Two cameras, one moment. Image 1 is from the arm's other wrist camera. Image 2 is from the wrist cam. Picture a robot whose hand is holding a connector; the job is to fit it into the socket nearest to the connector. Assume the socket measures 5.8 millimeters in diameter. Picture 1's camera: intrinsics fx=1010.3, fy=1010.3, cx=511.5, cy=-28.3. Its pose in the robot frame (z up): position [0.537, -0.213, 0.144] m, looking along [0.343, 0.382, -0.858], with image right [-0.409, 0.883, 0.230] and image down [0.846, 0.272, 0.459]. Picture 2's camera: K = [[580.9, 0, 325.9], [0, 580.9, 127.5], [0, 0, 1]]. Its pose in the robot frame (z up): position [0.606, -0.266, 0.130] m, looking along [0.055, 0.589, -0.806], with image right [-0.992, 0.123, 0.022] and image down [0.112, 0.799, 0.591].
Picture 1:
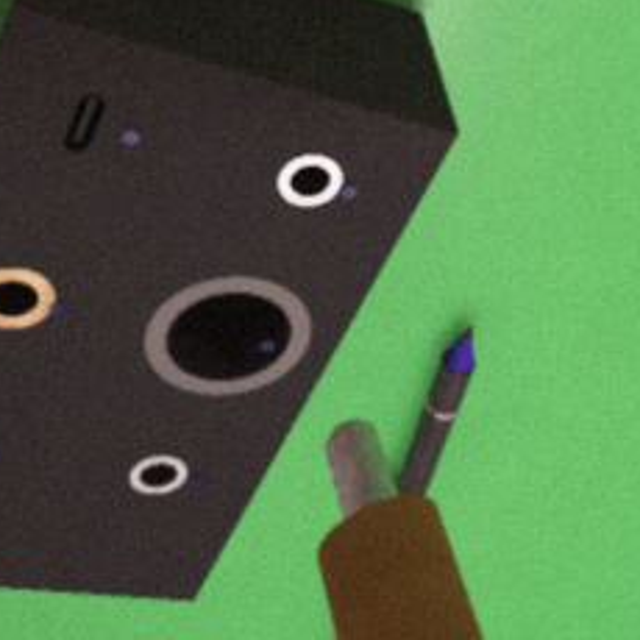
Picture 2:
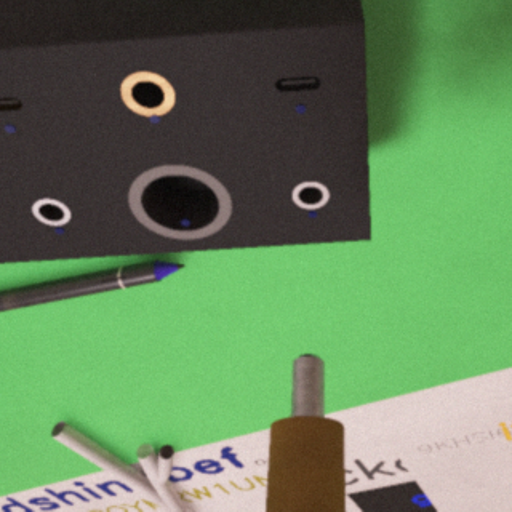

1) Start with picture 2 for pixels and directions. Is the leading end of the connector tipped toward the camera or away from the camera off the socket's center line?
toward

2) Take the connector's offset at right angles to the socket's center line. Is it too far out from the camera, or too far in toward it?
Too far out from the camera, 2.0 mm.

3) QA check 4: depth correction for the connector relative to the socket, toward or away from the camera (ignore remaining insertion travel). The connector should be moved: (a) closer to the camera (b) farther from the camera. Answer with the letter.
a
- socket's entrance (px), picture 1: [310, 180]
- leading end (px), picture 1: [348, 431]
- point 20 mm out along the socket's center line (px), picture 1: [320, 289]
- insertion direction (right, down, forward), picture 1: [-0.23, -0.46, 0.86]
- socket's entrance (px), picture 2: [310, 195]
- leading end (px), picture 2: [308, 357]
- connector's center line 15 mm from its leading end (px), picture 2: [306, 454]
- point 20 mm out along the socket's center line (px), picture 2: [310, 264]
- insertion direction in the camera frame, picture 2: [-0.02, -0.59, 0.81]
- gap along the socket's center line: 39.0 mm
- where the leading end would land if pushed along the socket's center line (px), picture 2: [309, 201]
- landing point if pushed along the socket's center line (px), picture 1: [322, 187]
